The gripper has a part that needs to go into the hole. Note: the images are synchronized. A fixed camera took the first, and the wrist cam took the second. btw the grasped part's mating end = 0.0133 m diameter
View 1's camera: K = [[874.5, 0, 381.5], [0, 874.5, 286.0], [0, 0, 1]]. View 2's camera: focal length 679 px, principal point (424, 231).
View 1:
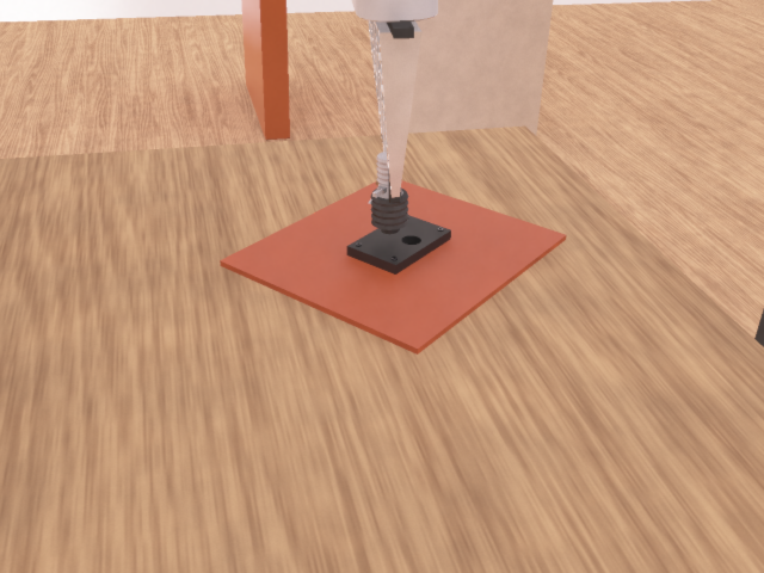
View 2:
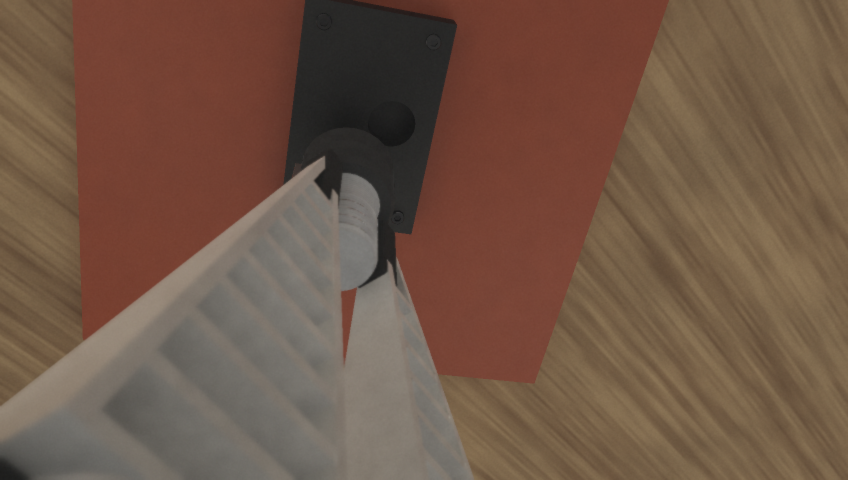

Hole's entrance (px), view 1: (411, 240)
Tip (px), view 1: (389, 230)
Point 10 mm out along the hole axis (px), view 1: (412, 227)
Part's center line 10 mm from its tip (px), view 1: (389, 216)
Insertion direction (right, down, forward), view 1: [-0.03, 0.86, 0.51]
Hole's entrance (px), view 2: (391, 124)
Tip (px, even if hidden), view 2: (348, 162)
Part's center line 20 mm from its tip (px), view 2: (345, 193)
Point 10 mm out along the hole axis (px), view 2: (393, 136)
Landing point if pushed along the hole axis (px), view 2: (348, 151)
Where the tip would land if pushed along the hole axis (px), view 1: (389, 240)

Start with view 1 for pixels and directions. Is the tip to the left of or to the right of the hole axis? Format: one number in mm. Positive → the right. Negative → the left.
-14.8

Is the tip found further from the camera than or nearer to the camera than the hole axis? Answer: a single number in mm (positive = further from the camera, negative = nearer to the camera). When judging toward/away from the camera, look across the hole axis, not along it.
-2.2

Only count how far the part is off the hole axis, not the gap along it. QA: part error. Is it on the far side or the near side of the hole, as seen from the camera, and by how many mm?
Near side, 2.2 mm

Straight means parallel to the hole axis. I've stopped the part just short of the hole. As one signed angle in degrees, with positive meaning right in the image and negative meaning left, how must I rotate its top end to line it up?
2°

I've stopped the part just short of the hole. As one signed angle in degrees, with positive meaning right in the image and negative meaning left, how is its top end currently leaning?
-2°
